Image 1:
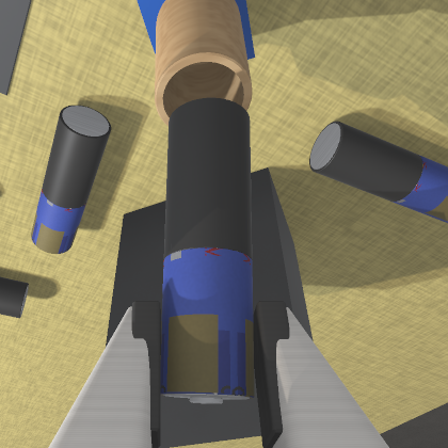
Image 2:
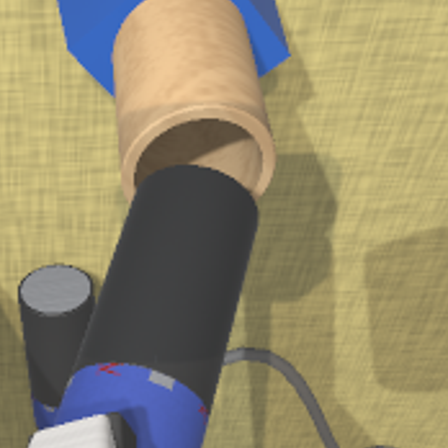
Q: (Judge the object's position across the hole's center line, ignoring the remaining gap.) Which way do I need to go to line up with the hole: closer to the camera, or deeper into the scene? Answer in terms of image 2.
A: Closer to the camera.
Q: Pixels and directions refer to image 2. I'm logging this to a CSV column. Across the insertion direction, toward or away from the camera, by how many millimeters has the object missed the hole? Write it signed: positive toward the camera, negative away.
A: -2
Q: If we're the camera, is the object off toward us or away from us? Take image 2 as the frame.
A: away from us
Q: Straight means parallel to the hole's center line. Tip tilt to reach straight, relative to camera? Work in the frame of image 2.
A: 2° away from the camera.
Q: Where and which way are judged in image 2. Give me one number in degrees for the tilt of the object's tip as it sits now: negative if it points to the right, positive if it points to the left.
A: -18°
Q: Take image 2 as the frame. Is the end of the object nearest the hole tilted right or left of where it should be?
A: right
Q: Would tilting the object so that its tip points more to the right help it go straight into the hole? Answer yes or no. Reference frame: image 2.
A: no
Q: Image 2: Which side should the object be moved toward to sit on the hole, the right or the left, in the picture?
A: right
